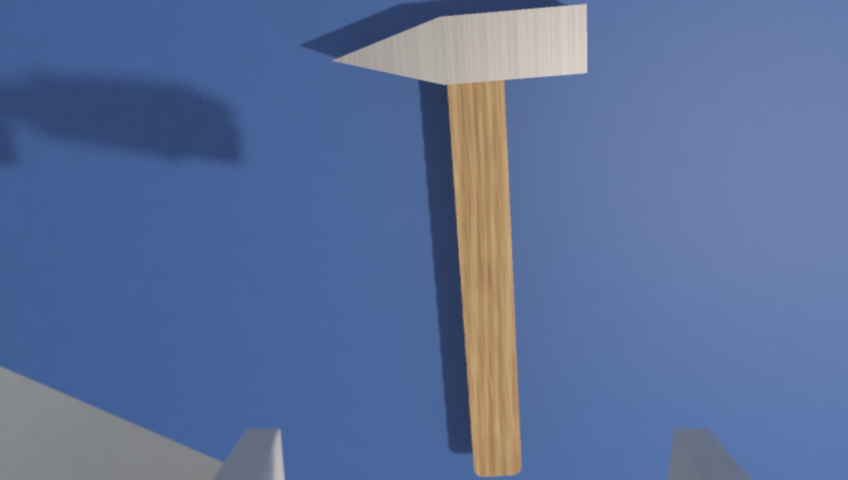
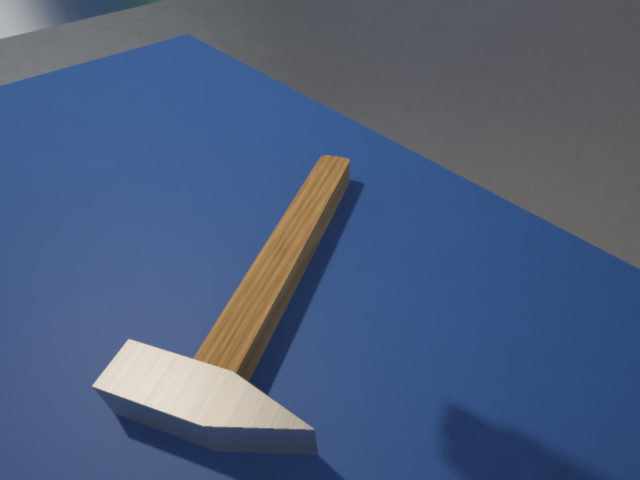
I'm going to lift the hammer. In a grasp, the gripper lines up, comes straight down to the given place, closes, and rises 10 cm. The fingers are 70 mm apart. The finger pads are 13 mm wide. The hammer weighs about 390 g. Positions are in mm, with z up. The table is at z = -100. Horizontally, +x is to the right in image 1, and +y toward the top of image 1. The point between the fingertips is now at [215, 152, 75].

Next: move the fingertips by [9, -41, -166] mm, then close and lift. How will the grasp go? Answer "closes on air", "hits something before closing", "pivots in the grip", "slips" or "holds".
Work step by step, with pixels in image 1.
Open fingertips: [391, 308] and [549, 308]
Their height above the table: 9 mm
Way in: clear.
The fingers overlap it by 9 mm from their tips.
Width at the pads: 21 mm
Once gripped, the pads press on it head-on.
Weight: about 390 g
Center of mass: [481, 77], 100 mm horizontally from the middle of where it's gripped
That's more twist than the pads can resist.
Answer: pivots in the grip

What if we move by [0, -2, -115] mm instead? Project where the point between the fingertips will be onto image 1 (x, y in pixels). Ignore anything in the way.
[455, 263]

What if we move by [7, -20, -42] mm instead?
[491, 425]

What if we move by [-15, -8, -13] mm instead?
[395, 453]

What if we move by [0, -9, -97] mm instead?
[456, 301]
